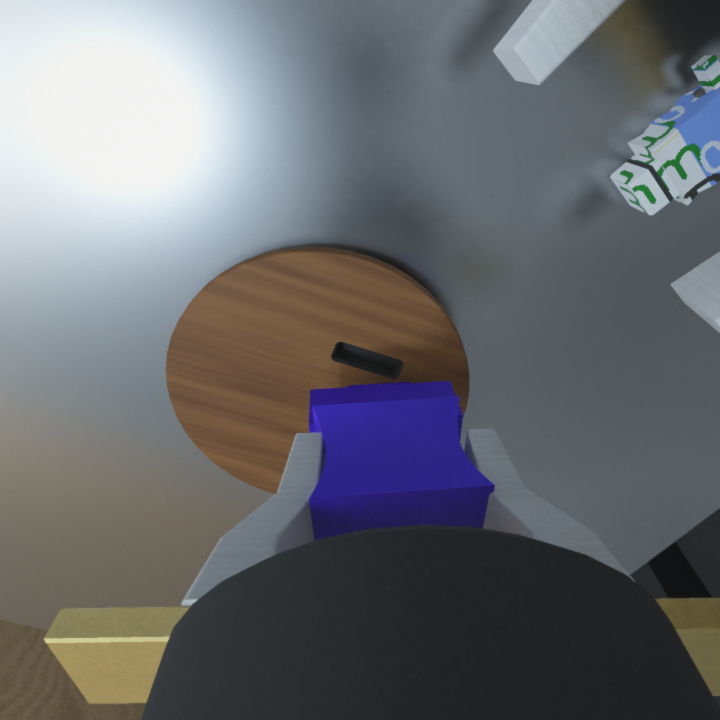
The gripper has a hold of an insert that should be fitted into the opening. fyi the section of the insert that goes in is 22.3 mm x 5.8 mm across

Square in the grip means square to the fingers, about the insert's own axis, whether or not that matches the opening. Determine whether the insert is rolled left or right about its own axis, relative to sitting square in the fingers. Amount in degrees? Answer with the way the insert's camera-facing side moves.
0.0 degrees
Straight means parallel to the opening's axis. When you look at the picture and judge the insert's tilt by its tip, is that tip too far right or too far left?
The tip is too far left.
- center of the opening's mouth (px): (367, 360)
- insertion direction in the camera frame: [0.00, -0.52, 0.85]
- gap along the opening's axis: 7 mm
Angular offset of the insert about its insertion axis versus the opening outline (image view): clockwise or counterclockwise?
counterclockwise
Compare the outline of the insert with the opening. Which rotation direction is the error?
Counterclockwise
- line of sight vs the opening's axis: 31.6 degrees
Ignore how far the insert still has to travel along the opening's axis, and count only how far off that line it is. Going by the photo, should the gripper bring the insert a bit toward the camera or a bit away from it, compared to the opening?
A bit toward the camera, 8 mm.
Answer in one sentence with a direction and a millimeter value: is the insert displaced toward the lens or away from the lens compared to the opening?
It is displaced 8 mm away from the lens.
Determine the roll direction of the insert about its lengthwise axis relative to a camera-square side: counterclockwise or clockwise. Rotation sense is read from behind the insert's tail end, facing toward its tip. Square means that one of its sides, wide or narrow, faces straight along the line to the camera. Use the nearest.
clockwise
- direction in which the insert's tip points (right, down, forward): [-0.06, -0.54, 0.84]
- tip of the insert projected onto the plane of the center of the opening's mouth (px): (378, 378)
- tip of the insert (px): (378, 390)
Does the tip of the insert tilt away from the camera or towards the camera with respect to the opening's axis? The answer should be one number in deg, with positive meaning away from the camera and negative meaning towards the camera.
-1.5
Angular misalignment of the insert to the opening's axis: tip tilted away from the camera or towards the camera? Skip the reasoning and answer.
towards
